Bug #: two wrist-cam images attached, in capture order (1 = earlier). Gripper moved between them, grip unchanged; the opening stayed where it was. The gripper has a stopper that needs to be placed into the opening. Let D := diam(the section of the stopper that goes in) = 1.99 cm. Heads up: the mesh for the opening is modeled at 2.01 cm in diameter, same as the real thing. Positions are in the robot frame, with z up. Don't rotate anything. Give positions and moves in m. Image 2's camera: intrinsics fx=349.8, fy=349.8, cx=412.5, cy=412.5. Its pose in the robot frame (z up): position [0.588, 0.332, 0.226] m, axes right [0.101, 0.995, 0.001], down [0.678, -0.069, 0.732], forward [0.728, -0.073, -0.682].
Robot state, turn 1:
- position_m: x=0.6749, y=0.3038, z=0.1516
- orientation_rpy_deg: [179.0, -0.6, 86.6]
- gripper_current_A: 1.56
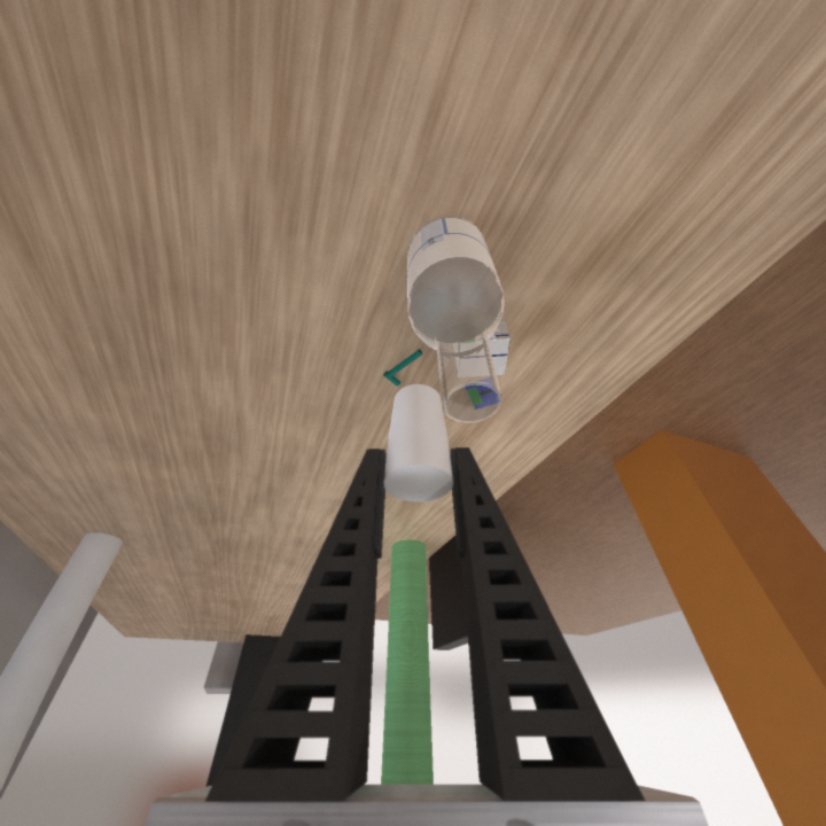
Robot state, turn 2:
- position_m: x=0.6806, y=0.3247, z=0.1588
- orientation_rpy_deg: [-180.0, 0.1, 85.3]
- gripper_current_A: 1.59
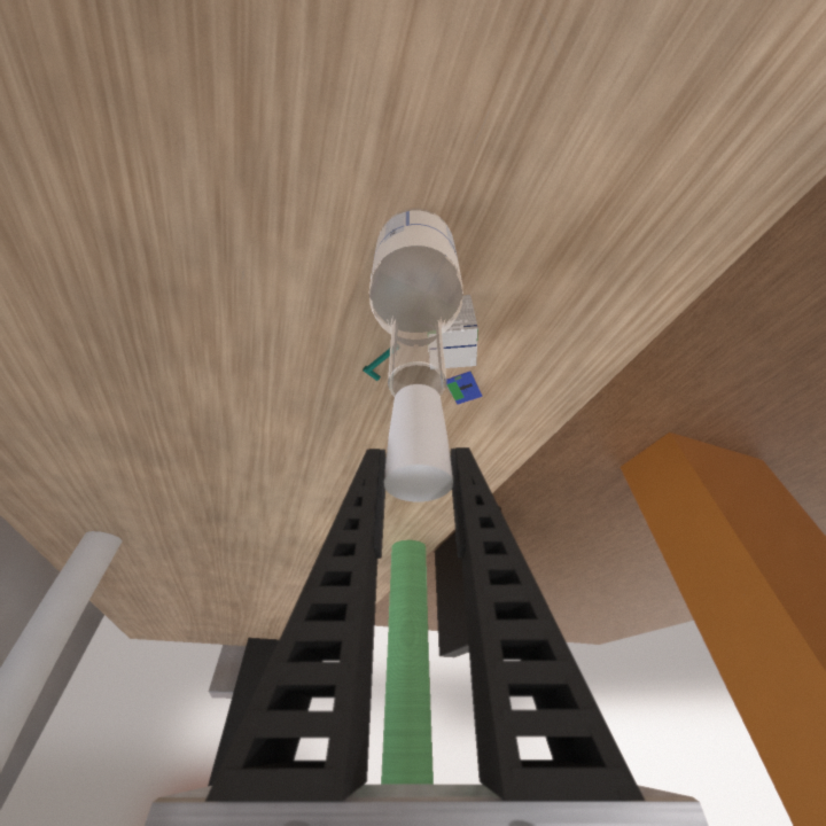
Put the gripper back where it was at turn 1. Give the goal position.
x=0.6749, y=0.3038, z=0.1516
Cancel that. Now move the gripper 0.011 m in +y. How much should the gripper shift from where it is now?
x=0.0000, y=0.0110, z=0.0000
